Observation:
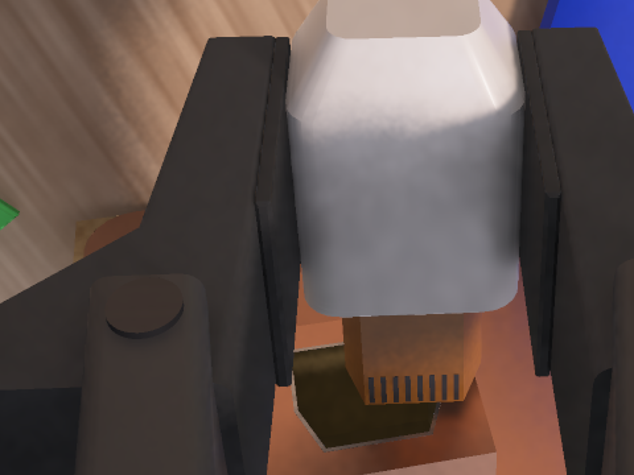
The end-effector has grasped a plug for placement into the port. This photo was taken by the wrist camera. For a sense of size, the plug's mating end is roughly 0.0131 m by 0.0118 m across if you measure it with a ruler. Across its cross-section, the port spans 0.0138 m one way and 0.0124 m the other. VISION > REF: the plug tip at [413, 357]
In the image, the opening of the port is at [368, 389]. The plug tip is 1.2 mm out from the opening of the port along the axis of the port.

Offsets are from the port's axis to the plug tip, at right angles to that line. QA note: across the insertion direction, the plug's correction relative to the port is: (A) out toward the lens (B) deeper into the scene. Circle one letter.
A
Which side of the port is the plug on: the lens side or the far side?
the far side
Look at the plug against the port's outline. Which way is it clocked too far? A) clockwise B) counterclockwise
A
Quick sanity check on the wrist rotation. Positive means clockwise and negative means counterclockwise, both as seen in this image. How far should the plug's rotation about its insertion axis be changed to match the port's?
-8.8°
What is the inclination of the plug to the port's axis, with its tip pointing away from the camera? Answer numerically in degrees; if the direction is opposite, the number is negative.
0.6
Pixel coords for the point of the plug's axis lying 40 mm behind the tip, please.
[403, 9]
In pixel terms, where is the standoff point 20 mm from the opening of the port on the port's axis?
[359, 232]
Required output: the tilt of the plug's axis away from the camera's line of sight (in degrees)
42.4 degrees
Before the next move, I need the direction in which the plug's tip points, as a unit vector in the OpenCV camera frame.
[0.00, 0.83, 0.56]
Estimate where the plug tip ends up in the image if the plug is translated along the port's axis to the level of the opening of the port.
[413, 365]
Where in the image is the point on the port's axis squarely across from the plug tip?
[367, 380]
